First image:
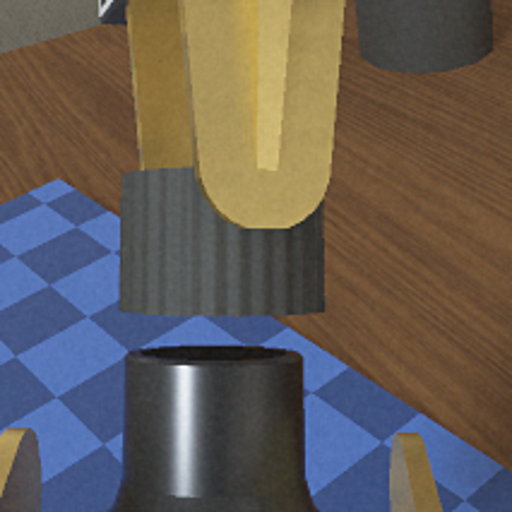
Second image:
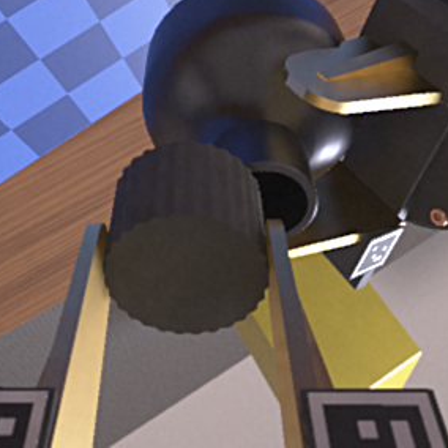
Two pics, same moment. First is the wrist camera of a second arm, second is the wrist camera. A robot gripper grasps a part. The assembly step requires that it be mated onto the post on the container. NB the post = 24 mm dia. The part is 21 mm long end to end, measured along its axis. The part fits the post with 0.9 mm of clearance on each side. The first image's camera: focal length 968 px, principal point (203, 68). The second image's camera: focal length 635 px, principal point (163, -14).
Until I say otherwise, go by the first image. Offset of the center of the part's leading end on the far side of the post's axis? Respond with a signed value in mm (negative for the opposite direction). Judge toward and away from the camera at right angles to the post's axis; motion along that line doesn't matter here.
18
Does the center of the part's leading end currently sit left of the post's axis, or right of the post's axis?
right
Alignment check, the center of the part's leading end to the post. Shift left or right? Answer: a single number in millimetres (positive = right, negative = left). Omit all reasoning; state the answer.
-1
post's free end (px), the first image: (213, 352)
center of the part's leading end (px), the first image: (221, 310)
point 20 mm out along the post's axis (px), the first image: (213, 202)
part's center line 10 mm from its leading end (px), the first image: (221, 244)
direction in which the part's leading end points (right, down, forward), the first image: [0.00, 0.98, -0.19]
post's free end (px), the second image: (264, 205)
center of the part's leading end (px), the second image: (187, 199)
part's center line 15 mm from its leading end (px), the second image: (186, 254)
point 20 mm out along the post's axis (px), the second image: (274, 278)
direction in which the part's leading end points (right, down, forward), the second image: [0.05, -0.42, 0.91]
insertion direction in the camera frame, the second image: [0.05, -0.42, 0.91]
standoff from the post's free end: 5 mm
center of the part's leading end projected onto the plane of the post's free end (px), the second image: (187, 184)
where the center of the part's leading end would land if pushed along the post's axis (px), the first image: (221, 341)
